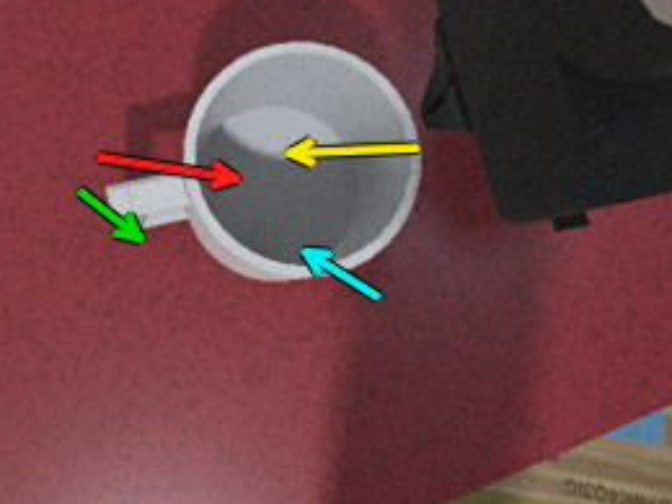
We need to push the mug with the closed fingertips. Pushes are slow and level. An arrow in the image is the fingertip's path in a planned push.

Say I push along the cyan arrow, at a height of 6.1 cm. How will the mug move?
It slides, and turns clockwise by about 15° (seen from above).
